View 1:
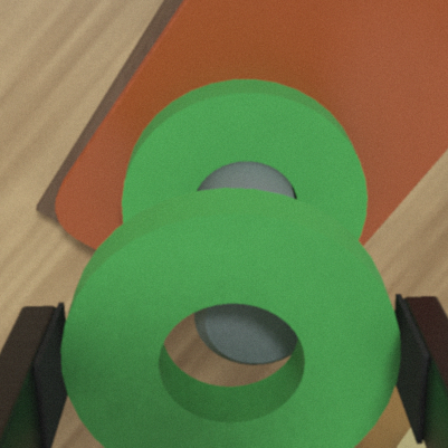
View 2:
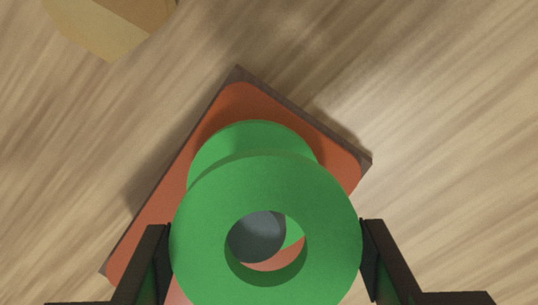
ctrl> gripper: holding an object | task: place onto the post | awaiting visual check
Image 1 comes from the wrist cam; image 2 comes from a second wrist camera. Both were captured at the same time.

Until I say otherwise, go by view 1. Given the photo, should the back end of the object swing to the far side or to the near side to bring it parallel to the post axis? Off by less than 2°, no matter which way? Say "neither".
neither
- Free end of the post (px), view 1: (257, 321)
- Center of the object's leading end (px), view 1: (230, 331)
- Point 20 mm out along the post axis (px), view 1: (266, 397)
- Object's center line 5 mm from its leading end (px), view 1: (231, 348)
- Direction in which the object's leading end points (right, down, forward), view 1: [-0.03, -0.42, 0.91]
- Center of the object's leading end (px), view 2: (265, 235)
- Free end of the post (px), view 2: (250, 233)
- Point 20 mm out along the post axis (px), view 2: (246, 262)
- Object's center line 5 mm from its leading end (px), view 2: (265, 242)
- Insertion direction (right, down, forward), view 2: [0.00, -0.23, 0.97]
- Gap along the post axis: 2.5 mm
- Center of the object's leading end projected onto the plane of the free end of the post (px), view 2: (265, 232)
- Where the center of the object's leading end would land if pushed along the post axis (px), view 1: (230, 322)
